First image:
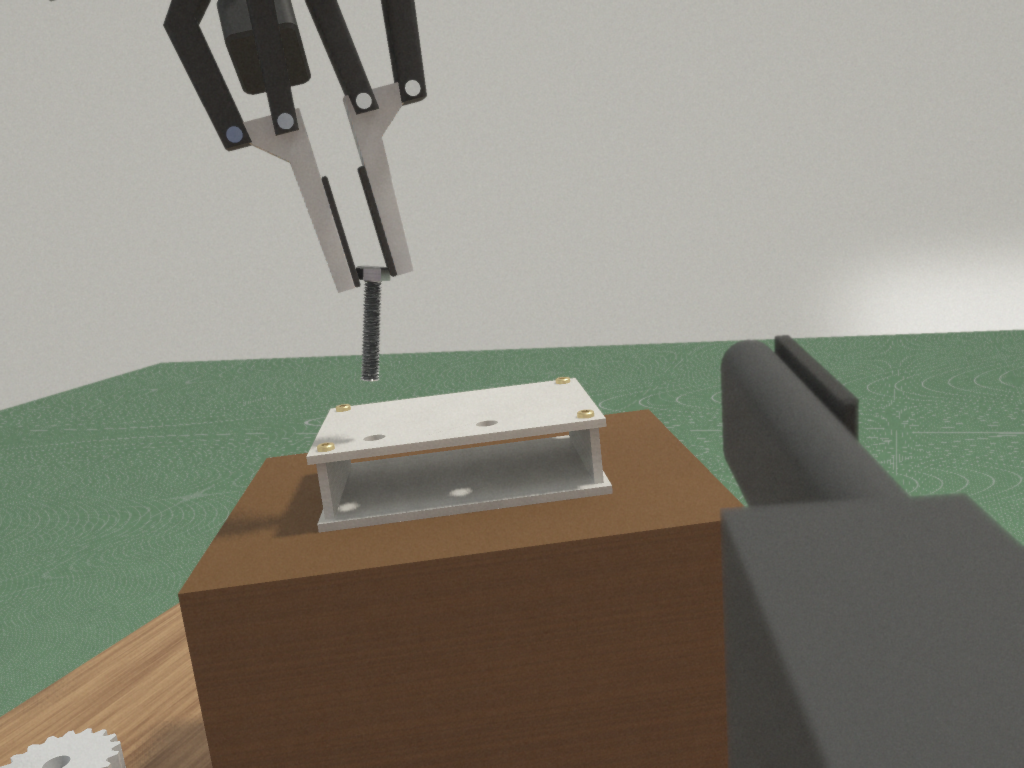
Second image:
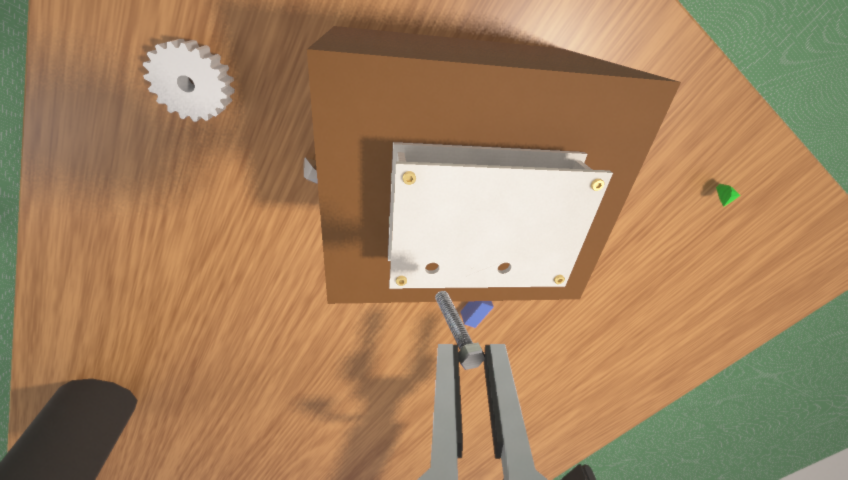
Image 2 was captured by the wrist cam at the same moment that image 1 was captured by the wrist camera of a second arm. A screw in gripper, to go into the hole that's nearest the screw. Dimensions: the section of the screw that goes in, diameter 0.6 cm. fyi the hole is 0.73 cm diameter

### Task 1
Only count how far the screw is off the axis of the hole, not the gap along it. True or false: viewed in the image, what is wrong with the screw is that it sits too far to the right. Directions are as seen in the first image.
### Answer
True

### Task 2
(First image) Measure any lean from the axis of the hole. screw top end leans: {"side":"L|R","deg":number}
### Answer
{"side":"R","deg":10}
